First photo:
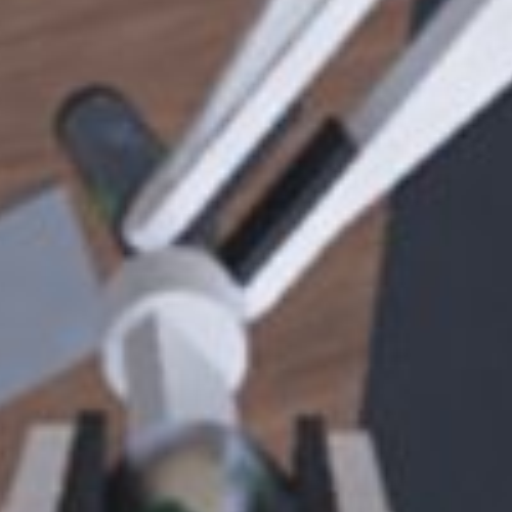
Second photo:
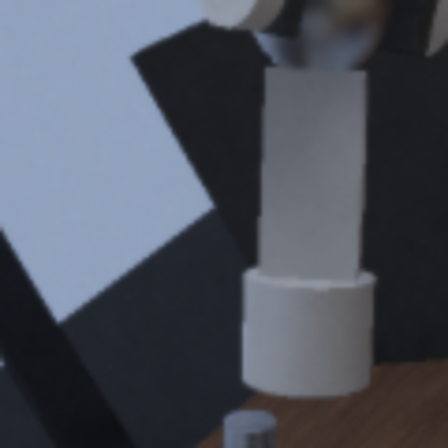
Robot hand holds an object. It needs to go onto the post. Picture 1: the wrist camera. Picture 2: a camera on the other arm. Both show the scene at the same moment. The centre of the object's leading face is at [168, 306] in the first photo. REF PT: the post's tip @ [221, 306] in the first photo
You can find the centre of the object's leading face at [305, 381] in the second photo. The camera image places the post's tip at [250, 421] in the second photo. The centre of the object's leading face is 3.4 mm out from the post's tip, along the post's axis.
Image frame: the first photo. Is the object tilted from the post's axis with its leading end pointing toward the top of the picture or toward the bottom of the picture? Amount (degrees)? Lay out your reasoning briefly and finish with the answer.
Leading end at [168, 306]
30 mm back along its center line: [188, 455]
If it were straight, that would be at [237, 417]
The difference has a component of 35.4 px toward the bottom of the picture
At about 10.97 px/mm, that's 35.4 / 10.97 = 3.2 mm
Its rear end leans asin(3.2 / 30) = 6° that way, so its leading end points toward the top of the picture
Answer: up, 6°
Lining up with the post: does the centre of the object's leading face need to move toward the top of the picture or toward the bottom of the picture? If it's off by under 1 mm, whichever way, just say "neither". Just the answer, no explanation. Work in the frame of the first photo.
down
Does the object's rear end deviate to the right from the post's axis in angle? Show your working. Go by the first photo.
Leading end at [168, 306]
30 mm back along its center line: [188, 455]
If it were straight, that would be at [237, 417]
The difference has a component of 47.7 px to the left
At about 11.92 px/mm, that's 47.7 / 11.92 = 4.0 mm
Its rear end leans asin(4.0 / 30) = 8° that way, so its leading end points to the right
Answer: no
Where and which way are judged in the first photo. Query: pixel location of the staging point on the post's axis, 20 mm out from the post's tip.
[269, 374]
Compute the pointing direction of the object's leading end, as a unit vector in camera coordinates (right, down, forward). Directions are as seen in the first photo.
[-0.06, -0.15, 0.99]
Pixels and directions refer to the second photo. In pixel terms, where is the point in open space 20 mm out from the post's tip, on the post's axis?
[248, 238]
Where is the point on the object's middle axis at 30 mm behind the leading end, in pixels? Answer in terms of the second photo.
[316, 92]
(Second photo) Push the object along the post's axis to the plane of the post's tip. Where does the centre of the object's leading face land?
[305, 410]
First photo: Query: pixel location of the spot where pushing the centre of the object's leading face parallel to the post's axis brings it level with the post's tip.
[162, 296]
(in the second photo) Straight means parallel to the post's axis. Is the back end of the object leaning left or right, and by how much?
Right, 2°
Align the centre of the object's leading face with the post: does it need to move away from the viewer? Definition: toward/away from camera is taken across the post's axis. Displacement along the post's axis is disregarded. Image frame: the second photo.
no
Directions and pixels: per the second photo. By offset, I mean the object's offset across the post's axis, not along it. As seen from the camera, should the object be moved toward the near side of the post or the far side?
near
